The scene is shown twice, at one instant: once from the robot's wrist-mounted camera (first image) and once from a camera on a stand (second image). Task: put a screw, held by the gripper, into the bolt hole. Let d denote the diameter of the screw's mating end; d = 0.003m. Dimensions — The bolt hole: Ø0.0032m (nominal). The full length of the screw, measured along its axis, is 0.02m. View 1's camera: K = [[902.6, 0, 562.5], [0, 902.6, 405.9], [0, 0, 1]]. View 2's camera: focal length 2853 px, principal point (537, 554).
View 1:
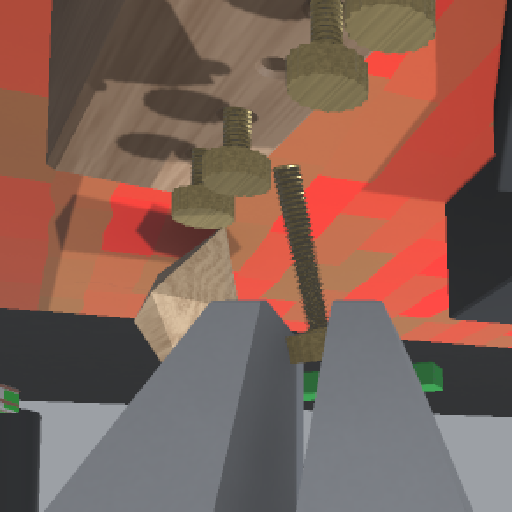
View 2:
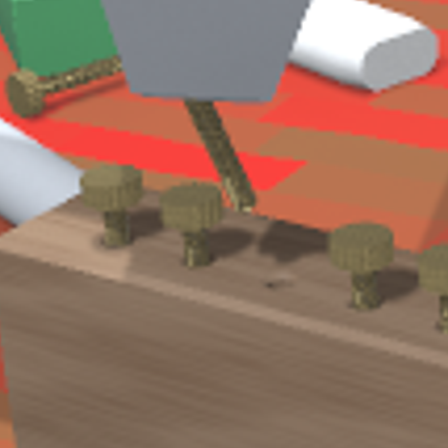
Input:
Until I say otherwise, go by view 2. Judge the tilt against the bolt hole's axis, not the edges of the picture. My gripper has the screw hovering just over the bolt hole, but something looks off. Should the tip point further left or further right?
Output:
Further left.
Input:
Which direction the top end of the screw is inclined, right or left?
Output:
It is inclined to the left.
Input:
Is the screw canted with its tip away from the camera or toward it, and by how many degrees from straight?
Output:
Tip away from the camera, 6°
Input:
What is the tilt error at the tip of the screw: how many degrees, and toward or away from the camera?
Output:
6° away from the camera
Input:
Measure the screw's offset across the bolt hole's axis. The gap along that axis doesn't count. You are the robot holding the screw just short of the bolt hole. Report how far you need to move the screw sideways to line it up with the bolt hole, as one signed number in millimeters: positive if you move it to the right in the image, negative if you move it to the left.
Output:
+2.9 mm
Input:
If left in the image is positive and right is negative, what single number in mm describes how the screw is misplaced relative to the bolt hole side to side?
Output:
+2.9 mm
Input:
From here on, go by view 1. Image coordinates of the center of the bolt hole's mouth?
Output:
(277, 68)
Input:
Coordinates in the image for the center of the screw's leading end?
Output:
(285, 167)
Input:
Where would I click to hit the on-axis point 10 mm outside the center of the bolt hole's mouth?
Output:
(277, 161)
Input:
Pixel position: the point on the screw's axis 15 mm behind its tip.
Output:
(315, 310)
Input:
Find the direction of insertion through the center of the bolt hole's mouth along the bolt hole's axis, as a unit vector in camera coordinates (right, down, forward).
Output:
[-0.05, -0.99, 0.15]
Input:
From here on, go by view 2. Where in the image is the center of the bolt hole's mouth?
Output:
(280, 280)
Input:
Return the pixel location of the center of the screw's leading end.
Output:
(246, 206)
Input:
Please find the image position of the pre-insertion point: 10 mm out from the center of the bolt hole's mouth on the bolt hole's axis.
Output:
(272, 198)
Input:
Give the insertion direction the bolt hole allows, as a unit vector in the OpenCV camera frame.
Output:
[0.04, 0.87, 0.50]
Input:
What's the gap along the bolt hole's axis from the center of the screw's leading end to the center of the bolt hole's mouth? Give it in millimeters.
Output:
9.3 mm
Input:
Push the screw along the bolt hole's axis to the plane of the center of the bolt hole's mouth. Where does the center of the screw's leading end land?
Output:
(254, 282)
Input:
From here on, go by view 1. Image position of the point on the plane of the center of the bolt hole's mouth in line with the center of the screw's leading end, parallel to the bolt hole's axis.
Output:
(285, 83)
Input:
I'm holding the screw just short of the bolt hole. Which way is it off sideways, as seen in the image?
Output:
Right.
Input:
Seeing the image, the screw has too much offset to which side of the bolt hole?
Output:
The right
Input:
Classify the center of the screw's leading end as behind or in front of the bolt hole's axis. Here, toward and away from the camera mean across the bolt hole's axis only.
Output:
Behind
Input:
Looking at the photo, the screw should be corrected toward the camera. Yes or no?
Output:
Yes
